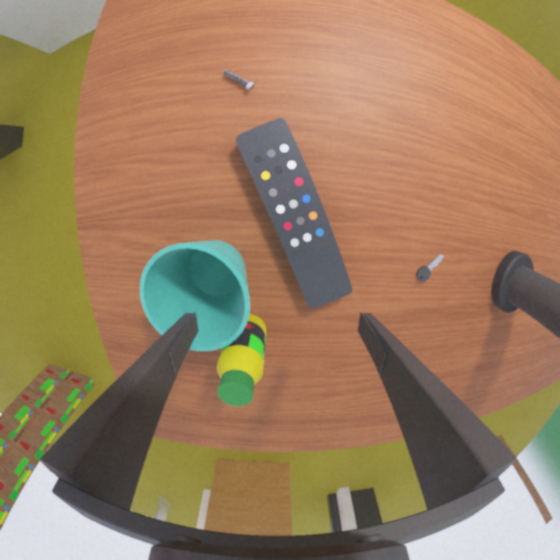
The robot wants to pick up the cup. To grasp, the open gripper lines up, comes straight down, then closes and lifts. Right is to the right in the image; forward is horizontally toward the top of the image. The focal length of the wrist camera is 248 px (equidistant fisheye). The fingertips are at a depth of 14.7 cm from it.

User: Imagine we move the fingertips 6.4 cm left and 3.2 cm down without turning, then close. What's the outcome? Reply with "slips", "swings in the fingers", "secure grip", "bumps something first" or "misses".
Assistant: secure grip
